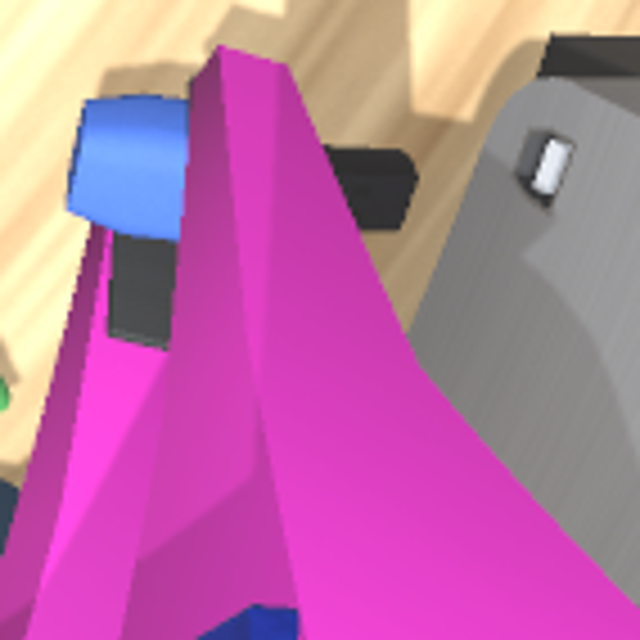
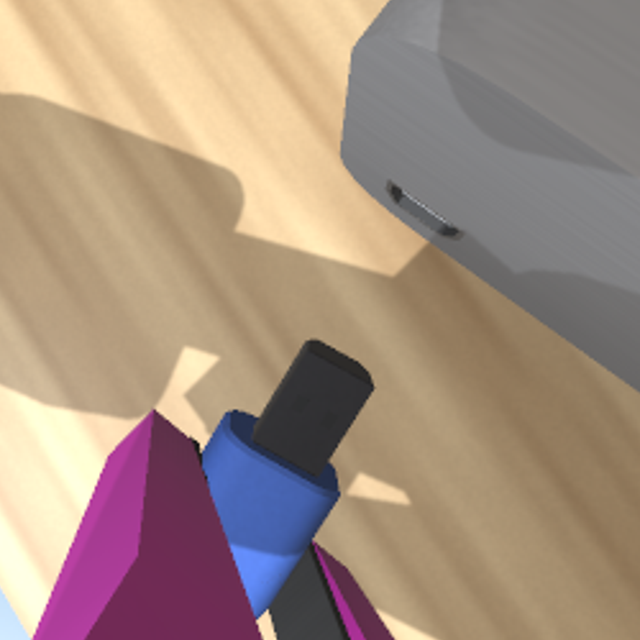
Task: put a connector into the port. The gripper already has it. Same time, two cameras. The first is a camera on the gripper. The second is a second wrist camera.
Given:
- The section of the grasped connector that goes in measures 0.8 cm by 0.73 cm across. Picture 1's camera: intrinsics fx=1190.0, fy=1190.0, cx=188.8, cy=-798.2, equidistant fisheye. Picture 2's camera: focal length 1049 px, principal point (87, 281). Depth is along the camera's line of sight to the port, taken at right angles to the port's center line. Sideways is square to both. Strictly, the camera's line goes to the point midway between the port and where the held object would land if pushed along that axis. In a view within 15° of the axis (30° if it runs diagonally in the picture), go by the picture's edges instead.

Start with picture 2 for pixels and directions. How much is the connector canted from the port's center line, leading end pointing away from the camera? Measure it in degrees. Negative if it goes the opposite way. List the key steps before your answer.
If it were straight, the connector would be seen about 88° from end-on
It's seen about 101° from end-on
Its rear end leans 101 - 88 = 13° further from the camera, so its leading end points nearer to the camera
Final answer: -13

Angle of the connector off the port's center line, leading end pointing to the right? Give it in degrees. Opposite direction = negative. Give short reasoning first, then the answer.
Leading end at (339, 358)
20 mm back along its center line: (247, 506)
If it were straight, that would be at (224, 502)
The difference has a component of 21.7 px to the right
At about 9.3 px/mm, that's 21.7 / 9.3 = 2.3 mm
Its rear end leans asin(2.3 / 20) = 7° that way, so its leading end points to the left
Final answer: -7
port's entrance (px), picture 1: (541, 166)
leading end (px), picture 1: (403, 186)
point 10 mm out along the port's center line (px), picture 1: (469, 165)
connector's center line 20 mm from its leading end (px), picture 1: (216, 173)
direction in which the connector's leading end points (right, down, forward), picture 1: [0.98, 0.20, 0.01]
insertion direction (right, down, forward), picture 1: [0.91, 0.38, 0.19]
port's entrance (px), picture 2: (422, 213)
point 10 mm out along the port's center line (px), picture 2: (364, 285)
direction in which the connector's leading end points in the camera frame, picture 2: [0.46, -0.85, -0.24]
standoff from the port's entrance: 17.9 mm
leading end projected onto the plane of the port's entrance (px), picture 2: (444, 227)
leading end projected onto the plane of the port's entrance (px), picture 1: (536, 187)

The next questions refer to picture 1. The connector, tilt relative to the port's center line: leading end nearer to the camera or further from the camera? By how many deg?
15° nearer

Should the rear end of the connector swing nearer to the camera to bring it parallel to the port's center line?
yes

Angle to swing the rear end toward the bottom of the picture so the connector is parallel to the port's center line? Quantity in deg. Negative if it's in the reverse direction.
-1

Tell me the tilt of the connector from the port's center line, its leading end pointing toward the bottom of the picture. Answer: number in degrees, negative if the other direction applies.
-1
